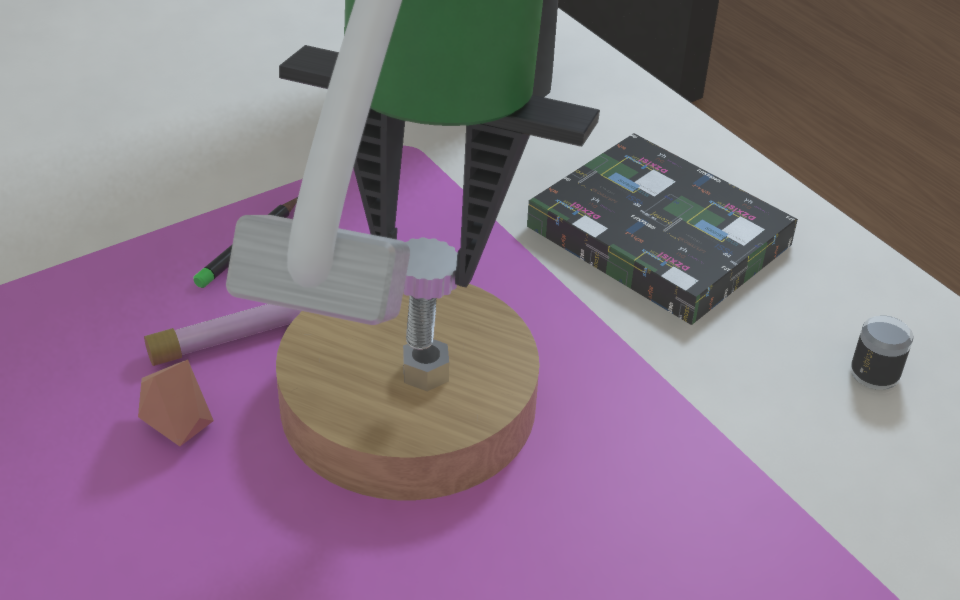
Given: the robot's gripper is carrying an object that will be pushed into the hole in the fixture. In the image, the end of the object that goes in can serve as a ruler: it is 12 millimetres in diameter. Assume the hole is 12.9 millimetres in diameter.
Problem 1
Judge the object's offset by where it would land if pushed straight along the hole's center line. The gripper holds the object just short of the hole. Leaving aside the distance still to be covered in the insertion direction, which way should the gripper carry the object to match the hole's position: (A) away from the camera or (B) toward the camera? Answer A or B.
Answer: A
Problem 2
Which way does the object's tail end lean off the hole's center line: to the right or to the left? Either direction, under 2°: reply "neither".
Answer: Right
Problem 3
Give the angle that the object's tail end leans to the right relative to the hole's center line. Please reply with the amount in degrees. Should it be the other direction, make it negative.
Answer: 3.6
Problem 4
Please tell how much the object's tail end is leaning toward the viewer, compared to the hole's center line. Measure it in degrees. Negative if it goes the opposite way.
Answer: -2.2
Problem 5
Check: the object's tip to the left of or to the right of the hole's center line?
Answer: Left
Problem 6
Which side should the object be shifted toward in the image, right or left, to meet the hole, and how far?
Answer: Right, 3 mm
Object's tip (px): [419, 341]
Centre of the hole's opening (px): [426, 353]
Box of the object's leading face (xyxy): [406, 332, 432, 349]
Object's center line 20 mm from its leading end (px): [422, 306]
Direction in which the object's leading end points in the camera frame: [-0.09, 0.77, 0.63]
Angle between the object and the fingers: 6.2°
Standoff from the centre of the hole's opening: 16 mm
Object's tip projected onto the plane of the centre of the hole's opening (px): [419, 368]
